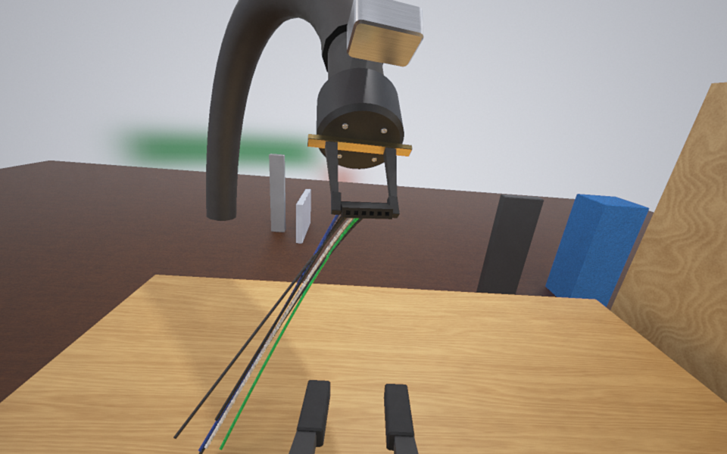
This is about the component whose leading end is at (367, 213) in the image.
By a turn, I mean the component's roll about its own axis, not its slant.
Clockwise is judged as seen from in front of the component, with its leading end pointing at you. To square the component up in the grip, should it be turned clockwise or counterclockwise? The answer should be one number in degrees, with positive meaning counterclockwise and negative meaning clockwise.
-2
